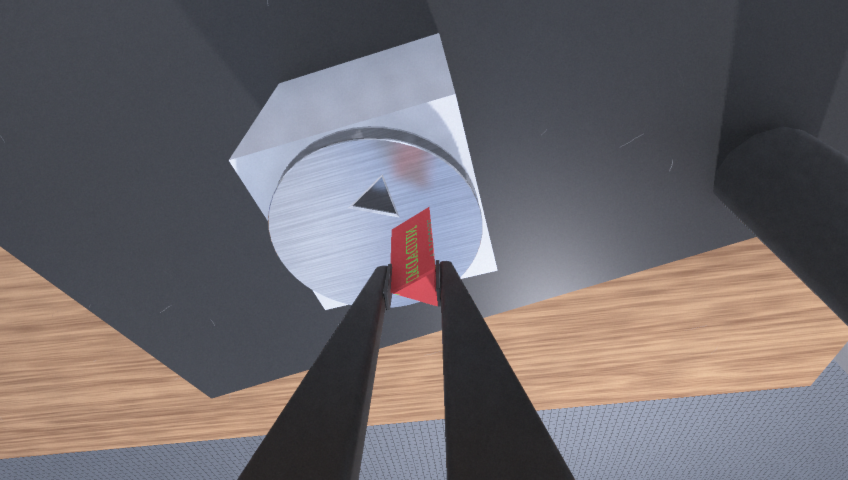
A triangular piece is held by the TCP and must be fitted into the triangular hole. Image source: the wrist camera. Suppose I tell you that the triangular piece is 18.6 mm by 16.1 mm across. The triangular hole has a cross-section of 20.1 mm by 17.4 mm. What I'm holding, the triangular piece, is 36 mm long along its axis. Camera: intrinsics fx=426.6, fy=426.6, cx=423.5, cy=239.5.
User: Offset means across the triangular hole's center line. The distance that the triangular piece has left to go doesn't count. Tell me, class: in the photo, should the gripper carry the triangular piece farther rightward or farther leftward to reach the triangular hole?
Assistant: It should carry it farther leftward.

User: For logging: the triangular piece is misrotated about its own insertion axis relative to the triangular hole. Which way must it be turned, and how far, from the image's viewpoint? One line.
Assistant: counterclockwise 10.3 degrees

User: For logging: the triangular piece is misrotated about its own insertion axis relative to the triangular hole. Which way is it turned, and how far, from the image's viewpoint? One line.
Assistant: clockwise 10.3 degrees

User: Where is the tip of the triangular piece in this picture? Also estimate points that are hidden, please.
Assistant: (418, 225)

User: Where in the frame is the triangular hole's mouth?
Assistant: (376, 200)

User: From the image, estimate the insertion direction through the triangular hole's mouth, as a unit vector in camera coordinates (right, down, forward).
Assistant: [-0.04, -0.63, 0.78]

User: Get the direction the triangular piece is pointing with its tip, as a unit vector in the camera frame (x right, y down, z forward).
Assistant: [-0.04, -0.63, 0.78]

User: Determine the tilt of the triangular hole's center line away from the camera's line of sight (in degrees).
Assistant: 33.8

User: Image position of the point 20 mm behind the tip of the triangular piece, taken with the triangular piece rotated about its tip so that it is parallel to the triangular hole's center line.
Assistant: (419, 258)

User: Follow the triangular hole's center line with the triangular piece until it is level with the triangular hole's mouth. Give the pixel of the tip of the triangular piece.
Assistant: (416, 198)
